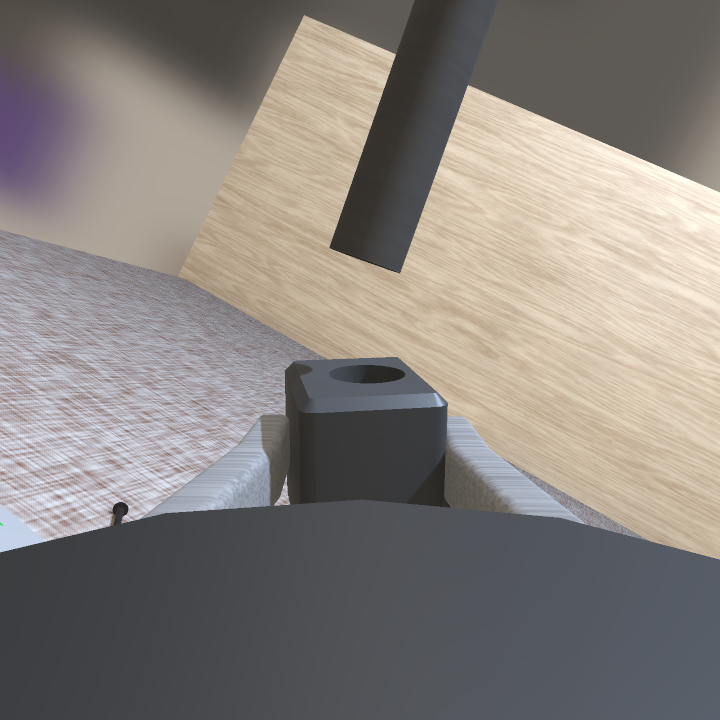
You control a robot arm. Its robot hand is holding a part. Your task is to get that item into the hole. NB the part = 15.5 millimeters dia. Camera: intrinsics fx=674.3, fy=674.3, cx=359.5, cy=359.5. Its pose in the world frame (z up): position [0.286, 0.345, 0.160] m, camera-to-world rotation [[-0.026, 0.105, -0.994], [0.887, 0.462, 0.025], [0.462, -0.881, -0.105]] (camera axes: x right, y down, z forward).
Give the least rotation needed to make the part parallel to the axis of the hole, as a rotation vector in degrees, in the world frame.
[19, 6, 1]

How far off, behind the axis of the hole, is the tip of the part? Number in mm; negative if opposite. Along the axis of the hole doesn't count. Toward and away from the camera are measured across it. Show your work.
Tip at (364, 260), hole at (367, 373)
Gap along the axis ≈ 23.3 mm
Pushed straight in, it lands at (364, 371)
Its miss has a component of 2.3 px away from the viewer
Scale that way ≈ 1.12 px/mm
Offset = 2.3 / 1.12 = 2.1 mm
=> 2.1

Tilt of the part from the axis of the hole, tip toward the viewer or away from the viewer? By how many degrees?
6° toward

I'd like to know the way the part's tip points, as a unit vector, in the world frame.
[-0.01, 0.14, -0.99]

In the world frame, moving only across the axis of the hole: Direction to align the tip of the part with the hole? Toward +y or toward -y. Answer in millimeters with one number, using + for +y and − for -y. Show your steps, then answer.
Move to the right ≈ 0.6 mm, along [-0.02, 0.89, 0.46]
Move away from the viewer ≈ -2.1 mm, along [-0.99, -0.07, 0.09]
y: 0.6 × 0.89 + -2.1 × -0.07 = 0.7 mm
=> 0.7

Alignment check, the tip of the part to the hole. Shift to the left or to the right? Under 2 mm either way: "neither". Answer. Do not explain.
neither

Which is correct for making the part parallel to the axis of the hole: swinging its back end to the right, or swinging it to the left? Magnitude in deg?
19° left

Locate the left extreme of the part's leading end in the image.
(329, 247)

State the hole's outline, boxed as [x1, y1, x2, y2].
[328, 365, 405, 383]

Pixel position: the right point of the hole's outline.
(405, 373)

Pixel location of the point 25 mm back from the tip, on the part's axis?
(406, 142)

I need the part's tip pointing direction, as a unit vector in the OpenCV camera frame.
[-0.33, 0.93, 0.12]

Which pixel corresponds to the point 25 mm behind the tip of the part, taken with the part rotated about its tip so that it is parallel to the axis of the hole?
(365, 132)

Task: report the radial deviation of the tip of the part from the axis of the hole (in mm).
2.1
